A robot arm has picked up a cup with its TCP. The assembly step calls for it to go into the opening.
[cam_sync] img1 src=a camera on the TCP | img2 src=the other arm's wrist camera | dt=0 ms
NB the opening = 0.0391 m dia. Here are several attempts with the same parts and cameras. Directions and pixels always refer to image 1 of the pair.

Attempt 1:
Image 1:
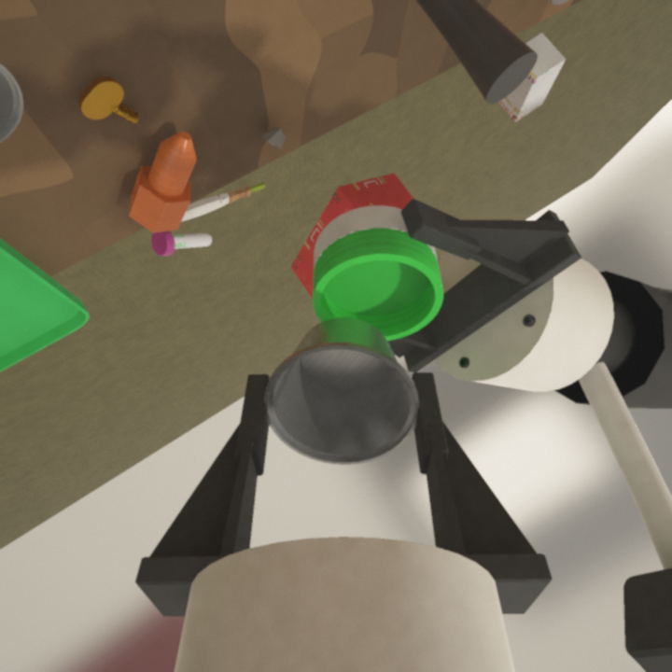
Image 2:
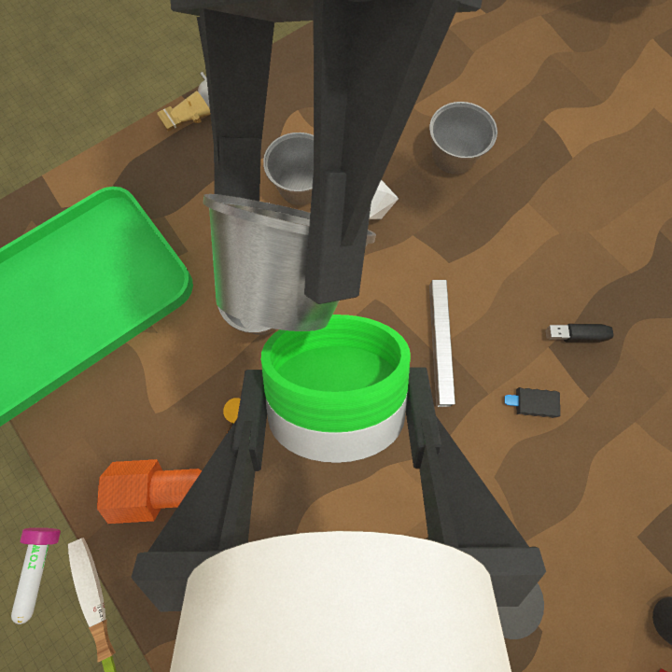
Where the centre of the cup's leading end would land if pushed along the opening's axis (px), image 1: (344, 328)

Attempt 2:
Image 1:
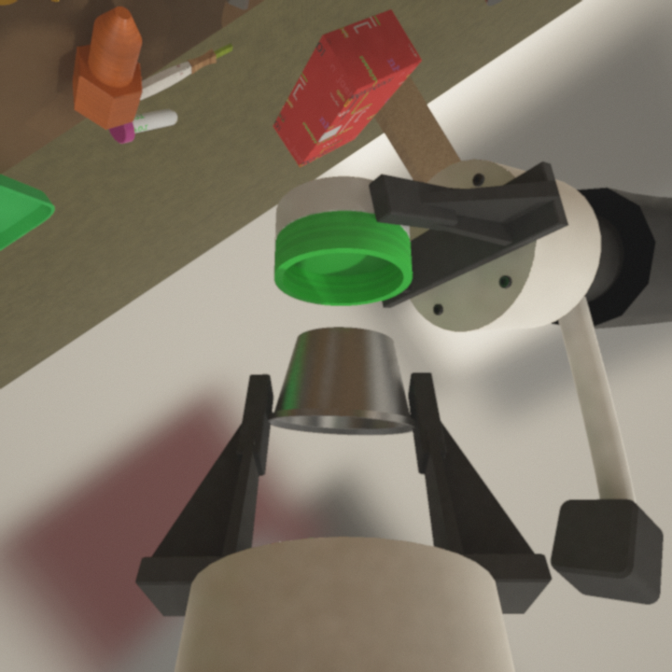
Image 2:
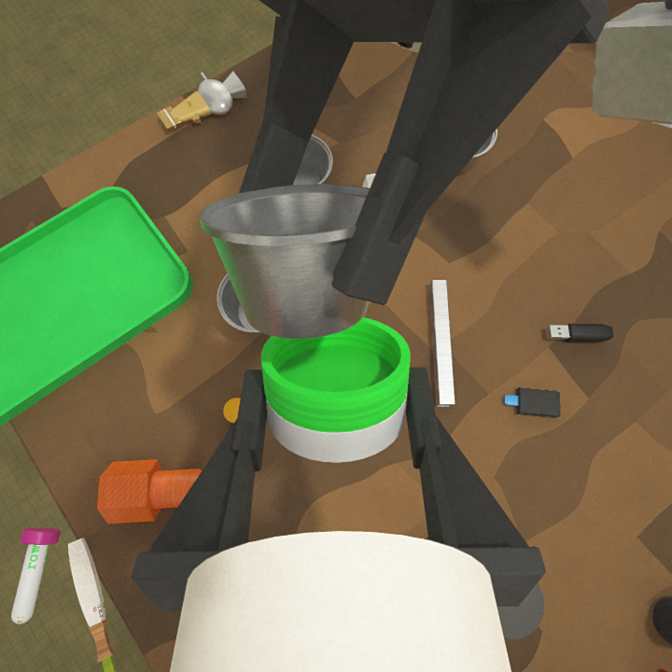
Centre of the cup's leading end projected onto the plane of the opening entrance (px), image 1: (344, 292)
